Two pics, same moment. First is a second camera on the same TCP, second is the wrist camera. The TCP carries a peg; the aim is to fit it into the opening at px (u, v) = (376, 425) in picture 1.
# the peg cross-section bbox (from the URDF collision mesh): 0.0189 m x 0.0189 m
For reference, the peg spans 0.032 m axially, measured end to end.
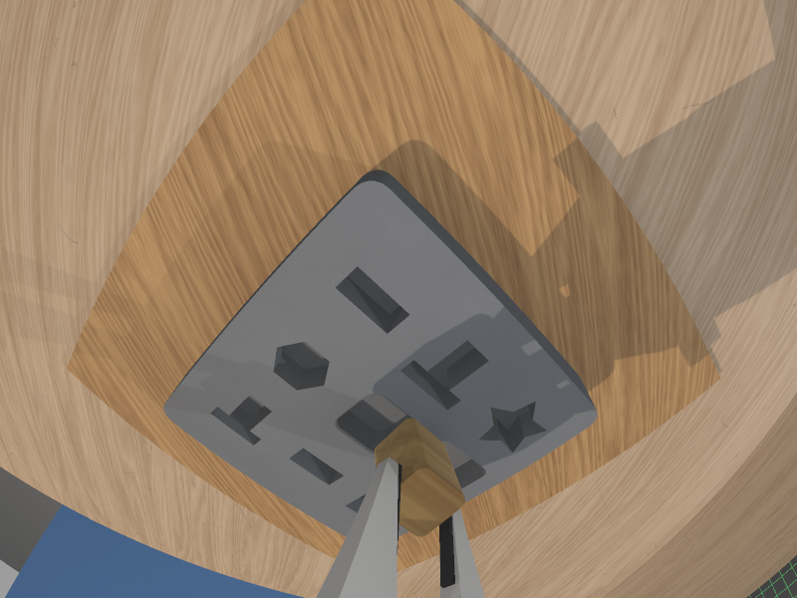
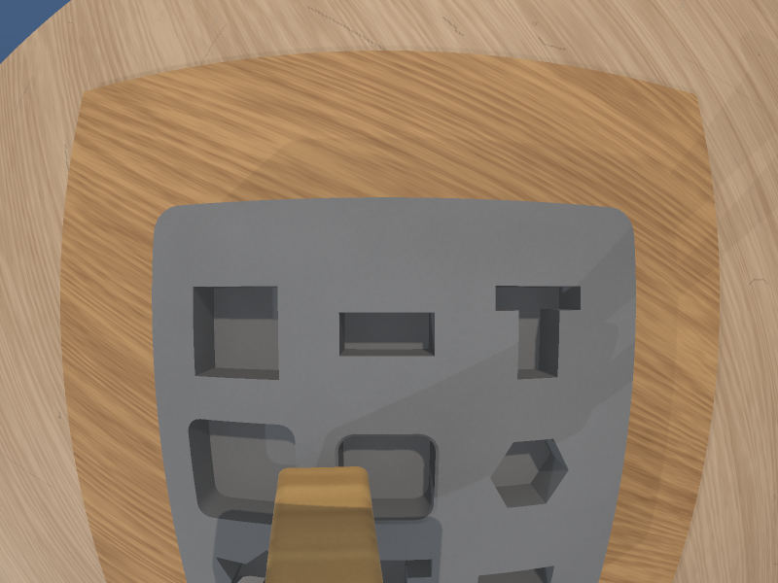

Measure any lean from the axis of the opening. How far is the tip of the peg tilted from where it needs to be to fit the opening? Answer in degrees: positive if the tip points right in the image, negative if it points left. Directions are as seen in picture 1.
-5.9°
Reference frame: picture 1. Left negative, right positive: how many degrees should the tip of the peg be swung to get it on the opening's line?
5.9°
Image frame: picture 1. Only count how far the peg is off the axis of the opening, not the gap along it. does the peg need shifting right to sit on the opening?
no
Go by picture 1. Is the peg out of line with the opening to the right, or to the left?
right
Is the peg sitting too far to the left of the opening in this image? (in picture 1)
No
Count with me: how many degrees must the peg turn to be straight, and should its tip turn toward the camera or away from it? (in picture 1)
16.7 degrees, toward the camera.
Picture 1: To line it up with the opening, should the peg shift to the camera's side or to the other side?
the camera's side
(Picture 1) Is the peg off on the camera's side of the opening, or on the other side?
the other side
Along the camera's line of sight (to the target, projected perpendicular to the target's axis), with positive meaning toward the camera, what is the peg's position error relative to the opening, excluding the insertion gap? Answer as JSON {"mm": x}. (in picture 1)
{"mm": -6.7}
